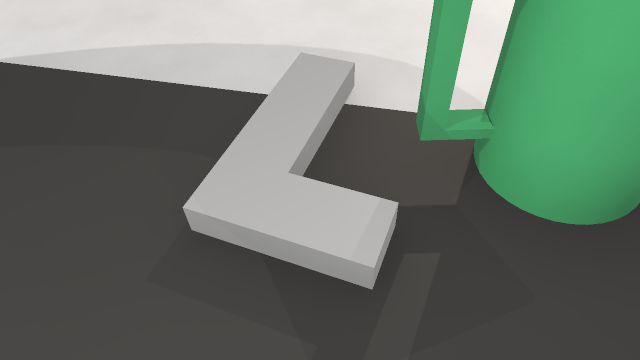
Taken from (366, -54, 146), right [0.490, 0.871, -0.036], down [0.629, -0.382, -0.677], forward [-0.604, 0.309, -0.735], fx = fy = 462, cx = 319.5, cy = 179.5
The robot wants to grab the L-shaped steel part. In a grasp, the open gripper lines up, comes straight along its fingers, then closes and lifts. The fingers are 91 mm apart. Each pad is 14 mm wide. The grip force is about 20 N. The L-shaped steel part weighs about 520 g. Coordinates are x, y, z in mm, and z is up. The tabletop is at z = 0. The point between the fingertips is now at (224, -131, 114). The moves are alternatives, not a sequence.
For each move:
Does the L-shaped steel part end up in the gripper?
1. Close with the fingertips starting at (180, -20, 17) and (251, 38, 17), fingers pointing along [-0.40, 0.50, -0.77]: Yes.
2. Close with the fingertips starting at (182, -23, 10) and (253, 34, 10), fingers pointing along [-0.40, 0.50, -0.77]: Yes.
